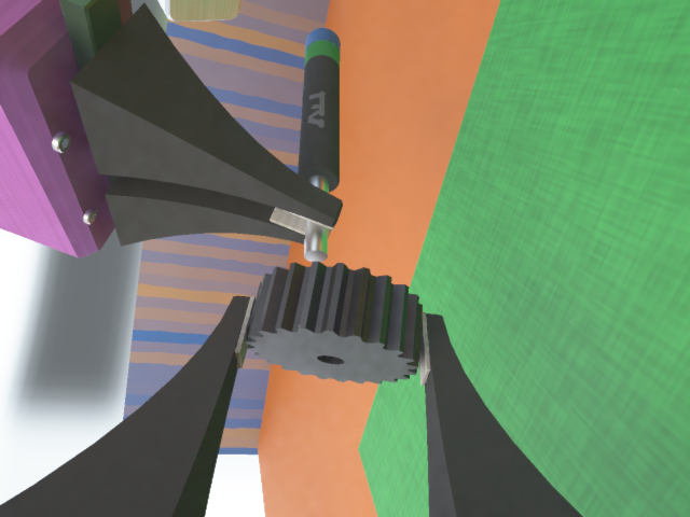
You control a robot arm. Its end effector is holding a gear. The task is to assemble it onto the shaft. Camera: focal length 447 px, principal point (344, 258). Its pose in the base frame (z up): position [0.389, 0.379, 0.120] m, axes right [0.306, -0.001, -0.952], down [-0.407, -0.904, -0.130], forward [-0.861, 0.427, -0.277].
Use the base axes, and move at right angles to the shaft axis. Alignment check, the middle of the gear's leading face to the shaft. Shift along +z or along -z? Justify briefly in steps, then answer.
Move right ≈ -7.4 mm, along [0.27, 0.00, -0.96]
Move to the far side ≈ -2.9 mm, along [-0.96, -0.09, -0.27]
z: -7.4 × -0.96 + -2.9 × -0.27 = 7.9 mm
Answer: +z

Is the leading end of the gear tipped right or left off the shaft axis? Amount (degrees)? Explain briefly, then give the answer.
Leading end at (340, 300)
10 mm back along its center line: (335, 333)
If it were straight, that would be at (340, 333)
The difference has a component of 5.3 px left
At about 3.61 px/mm, that's 5.3 / 3.61 = 1.5 mm
Its rear end leans asin(1.5 / 10) = 9° that way, so its leading end points right
Answer: Right, 9°

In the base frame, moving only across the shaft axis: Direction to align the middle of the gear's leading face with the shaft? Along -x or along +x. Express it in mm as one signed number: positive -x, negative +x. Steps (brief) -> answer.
Move right ≈ -7.4 mm, along [0.27, 0.00, -0.96]
Move to the far side ≈ -2.9 mm, along [-0.96, -0.09, -0.27]
x: -7.4 × 0.27 + -2.9 × -0.96 = 0.8 mm
Answer: -0.8

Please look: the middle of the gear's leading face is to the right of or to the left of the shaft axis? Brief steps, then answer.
Leading end at (340, 300), shaft at (315, 256)
Gap along the axis ≈ 13.1 mm
Pushed straight on, it lands at (340, 261)
Its miss has a component of 24.7 px right
Scale that way ≈ 3.34 px/mm
Offset = 24.7 / 3.34 = 7.4 mm
Answer: Right

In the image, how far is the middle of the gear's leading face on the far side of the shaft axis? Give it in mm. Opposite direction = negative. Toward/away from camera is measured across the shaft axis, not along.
2.9

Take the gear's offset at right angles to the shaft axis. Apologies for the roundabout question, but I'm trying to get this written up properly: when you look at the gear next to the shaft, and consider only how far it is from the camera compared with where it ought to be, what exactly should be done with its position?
Move it closer to the camera

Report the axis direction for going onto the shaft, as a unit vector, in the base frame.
[-0.09, 1.00, -0.02]

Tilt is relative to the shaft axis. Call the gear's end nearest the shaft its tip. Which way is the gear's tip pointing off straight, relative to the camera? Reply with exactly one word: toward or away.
toward

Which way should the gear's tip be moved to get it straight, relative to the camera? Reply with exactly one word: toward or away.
away

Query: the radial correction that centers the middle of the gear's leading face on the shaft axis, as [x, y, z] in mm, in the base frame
[0.8, 0.3, 7.9]
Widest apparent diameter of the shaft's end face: 24 px
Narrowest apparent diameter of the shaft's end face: 12 px
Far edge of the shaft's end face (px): (316, 262)
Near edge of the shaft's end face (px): (315, 250)
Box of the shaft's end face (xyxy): [304, 250, 327, 262]
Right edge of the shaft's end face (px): (327, 256)
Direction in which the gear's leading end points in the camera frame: [0.14, -0.87, 0.48]
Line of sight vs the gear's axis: 67°
